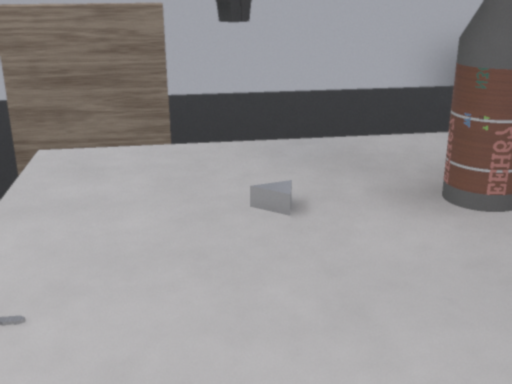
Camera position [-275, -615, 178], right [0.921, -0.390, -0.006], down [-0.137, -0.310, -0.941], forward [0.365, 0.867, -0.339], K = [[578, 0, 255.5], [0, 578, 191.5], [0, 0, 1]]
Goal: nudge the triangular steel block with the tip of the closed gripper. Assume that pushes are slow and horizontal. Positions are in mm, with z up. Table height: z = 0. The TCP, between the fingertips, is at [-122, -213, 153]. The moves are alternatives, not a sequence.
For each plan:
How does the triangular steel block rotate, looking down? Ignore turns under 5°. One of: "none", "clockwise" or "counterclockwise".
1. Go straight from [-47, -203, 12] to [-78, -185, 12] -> counterclockwise
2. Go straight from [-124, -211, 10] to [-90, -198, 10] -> clockwise
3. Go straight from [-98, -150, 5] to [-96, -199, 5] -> counterclockwise
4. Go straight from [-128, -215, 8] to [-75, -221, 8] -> counterclockwise
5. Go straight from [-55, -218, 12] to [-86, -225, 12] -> clockwise
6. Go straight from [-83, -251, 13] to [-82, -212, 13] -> counterclockwise
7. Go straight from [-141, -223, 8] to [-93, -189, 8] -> clockwise
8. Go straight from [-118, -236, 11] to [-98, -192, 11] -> clockwise
